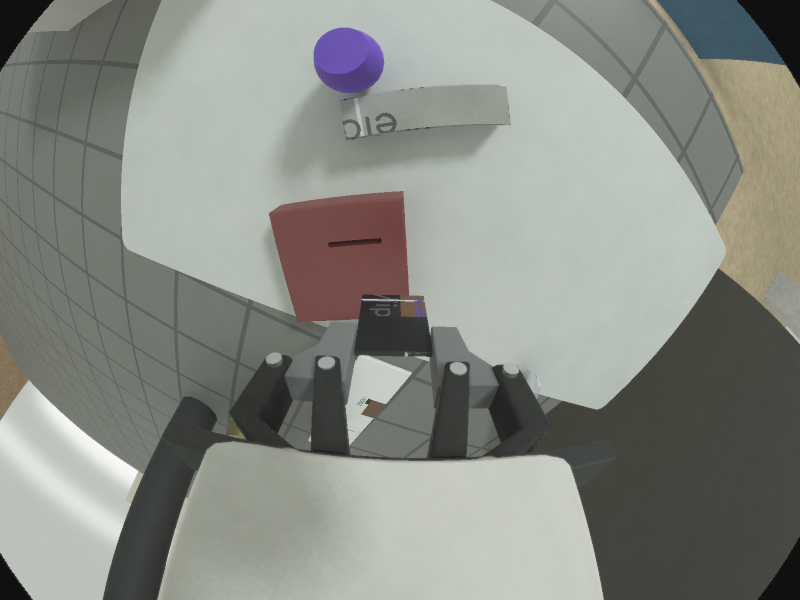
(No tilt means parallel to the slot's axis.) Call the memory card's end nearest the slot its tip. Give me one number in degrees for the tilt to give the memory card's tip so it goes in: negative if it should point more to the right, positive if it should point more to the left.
-2°

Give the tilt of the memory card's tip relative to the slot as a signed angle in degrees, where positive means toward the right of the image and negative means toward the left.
-2°

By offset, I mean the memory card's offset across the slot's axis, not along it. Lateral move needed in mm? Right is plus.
-21 mm

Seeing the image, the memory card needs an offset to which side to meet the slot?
The left

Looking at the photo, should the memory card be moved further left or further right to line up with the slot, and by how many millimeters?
Further left, 21 mm

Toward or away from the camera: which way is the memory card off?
Away from the camera

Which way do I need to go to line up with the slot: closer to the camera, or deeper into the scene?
Closer to the camera.

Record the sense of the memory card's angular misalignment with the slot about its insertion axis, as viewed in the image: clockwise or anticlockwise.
clockwise

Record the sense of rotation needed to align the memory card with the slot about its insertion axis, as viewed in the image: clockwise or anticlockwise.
anticlockwise
